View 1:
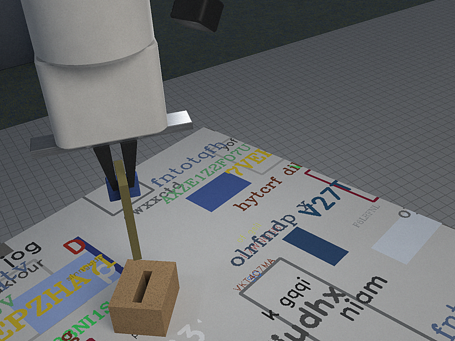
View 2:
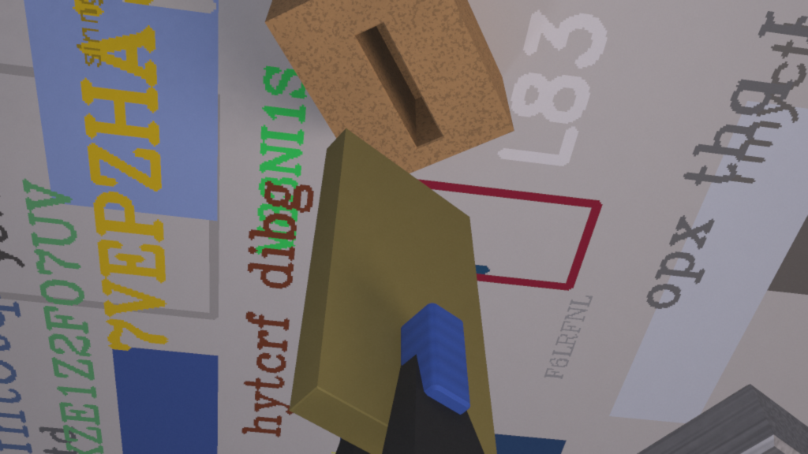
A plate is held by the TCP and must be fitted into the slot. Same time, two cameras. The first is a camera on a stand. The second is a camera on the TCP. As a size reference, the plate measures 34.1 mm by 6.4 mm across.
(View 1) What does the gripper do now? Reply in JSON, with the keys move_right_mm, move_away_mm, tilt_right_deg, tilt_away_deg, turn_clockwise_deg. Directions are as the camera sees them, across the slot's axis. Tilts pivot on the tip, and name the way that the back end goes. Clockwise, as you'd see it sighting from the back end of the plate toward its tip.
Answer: {"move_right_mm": -0.2, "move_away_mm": -0.1, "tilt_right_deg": 0, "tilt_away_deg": 0, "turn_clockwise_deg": 24}
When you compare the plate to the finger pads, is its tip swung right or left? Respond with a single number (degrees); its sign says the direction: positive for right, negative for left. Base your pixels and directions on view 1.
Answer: 0
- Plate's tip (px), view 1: (134, 245)
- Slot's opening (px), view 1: (142, 285)
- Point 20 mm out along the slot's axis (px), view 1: (138, 268)
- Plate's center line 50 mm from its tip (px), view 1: (124, 194)
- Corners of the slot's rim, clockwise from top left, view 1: (143, 270), (152, 271), (141, 302), (131, 301)
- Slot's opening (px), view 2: (400, 88)
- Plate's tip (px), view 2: (400, 183)
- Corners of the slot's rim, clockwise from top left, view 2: (354, 36), (382, 23), (442, 137), (416, 147)
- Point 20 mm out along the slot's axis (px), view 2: (400, 127)
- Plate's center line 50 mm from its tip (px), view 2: (399, 354)
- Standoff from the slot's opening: 43.8 mm
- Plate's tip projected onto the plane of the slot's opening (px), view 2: (400, 88)
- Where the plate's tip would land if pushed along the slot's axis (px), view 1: (142, 285)
